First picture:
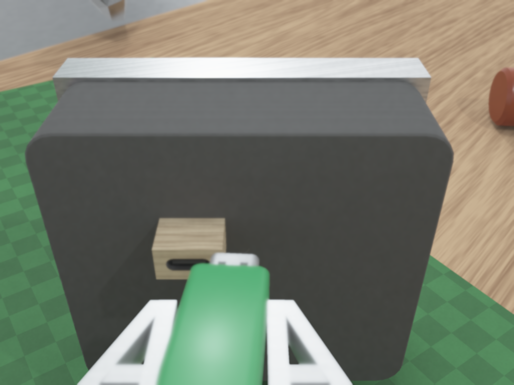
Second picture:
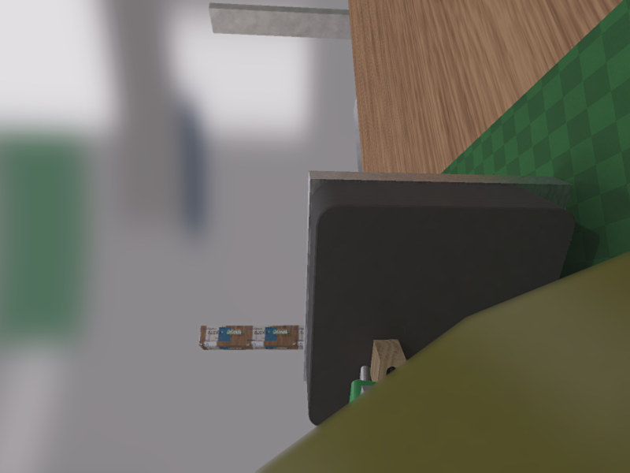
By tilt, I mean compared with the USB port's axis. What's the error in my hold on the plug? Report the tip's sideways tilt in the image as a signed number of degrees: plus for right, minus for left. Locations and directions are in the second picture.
10°
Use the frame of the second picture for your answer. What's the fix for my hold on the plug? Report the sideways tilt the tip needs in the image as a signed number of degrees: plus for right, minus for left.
-10°
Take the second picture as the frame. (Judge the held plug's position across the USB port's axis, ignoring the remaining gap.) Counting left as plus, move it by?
-7.1 mm
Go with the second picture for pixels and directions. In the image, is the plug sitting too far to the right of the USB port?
No
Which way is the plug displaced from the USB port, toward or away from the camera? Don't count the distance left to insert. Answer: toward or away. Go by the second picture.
toward
